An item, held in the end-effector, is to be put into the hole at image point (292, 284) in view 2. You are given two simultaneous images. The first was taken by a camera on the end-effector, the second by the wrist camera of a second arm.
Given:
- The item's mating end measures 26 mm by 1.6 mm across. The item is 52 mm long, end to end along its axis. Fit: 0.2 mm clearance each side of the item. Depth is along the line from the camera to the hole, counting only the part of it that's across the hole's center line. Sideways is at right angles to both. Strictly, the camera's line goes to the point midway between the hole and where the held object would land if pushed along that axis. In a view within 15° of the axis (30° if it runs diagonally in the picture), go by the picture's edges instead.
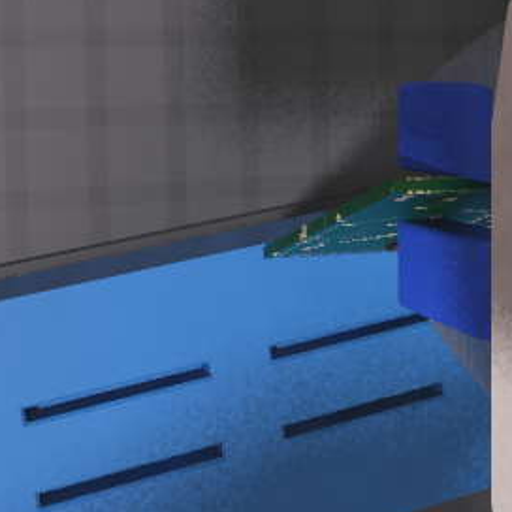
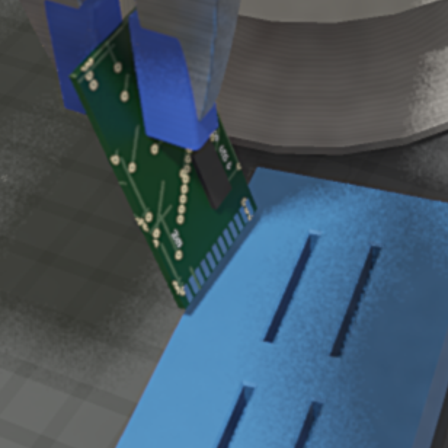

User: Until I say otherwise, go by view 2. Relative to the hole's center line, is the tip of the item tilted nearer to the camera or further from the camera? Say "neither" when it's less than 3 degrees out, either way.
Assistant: nearer
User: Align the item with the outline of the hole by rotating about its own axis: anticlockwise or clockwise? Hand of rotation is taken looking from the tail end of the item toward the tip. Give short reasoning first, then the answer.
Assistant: Across its tip, its midline runs from (182, 309) to (254, 208)
Matched to the hole, that would run from (192, 310) to (244, 208)
So it's rolled about 9° clockwise
Answer: anticlockwise
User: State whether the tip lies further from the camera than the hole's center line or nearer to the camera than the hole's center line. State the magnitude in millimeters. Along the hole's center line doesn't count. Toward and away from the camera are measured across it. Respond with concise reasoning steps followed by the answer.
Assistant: View 2: tip at (219, 257), hole at (292, 284)
View 1: tip at (347, 249), hole at (354, 333)
Let g be the gap along the axis, d the offset away from view 2's camera, and s the offset to the right in view 2
s ≈ -12.5 mm
In view 2 it looks 5.9 mm out along the axis: 0.66 g + 0.75 d + 0.03 s = 5.9
In view 1 it looks -10.3 mm across the axis (down is positive): -0.9 d + 0.45 s = -10.3
Solving: g = 3.6 mm, d = 5.2 mm
Answer: further, 5.2 mm
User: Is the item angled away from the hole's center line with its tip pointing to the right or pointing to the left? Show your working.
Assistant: Tip at (219, 257)
50 mm back along its center line: (121, 34)
If it were straight, that would be at (194, 42)
The difference has a component of 73.3 px to the left
At about 6.27 px/mm, that's 73.3 / 6.27 = 11.7 mm
Its tail end leans asin(11.7 / 50) = 14° that way, so its tip points to the right
Answer: right
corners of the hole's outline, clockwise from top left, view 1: (271, 347), (431, 307), (433, 320), (273, 361)
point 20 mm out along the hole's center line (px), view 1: (408, 363)
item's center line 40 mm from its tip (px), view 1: (459, 201)
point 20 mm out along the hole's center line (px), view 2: (286, 205)
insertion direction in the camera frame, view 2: [0.01, 0.80, 0.60]
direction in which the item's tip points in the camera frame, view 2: [0.26, 0.83, 0.50]
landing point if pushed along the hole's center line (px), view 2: (221, 270)
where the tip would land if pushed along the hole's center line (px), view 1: (339, 246)
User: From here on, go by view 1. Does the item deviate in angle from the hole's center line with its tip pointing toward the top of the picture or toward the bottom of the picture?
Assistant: down
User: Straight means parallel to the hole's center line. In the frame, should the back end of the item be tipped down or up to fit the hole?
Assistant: down
